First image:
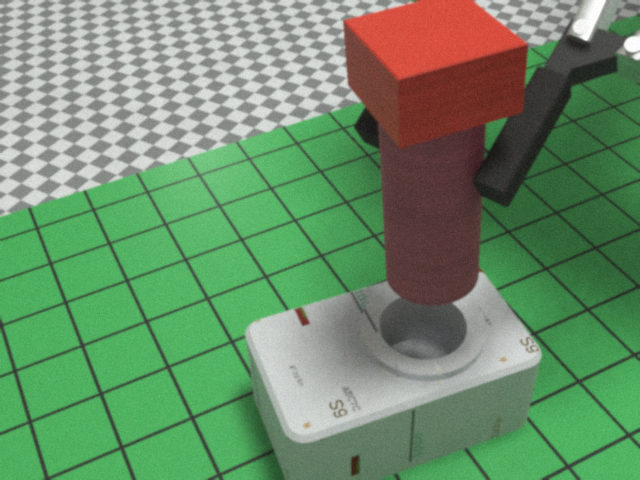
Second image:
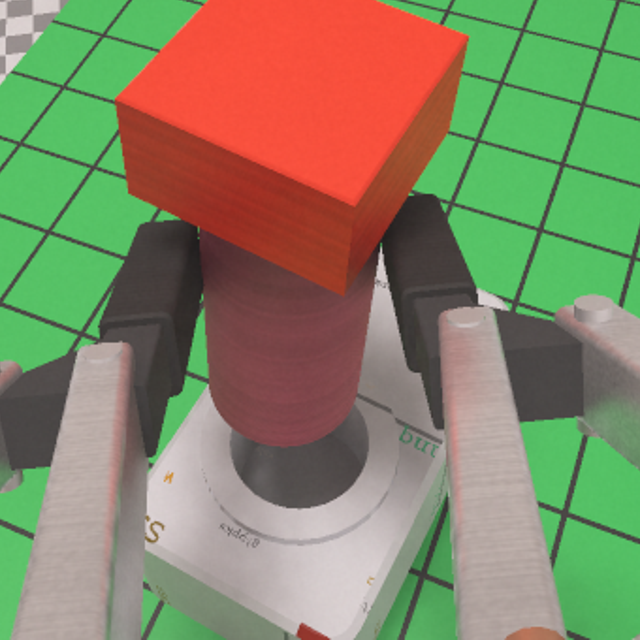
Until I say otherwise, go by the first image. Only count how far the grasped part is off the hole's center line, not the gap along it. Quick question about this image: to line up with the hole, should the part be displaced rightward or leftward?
It should be displaced leftward.

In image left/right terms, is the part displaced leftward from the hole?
No

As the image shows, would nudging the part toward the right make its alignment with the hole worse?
Yes

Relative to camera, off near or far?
Near

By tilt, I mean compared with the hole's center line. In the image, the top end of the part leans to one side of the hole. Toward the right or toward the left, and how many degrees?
Toward the left, 3°

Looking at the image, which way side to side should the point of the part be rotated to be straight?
Left
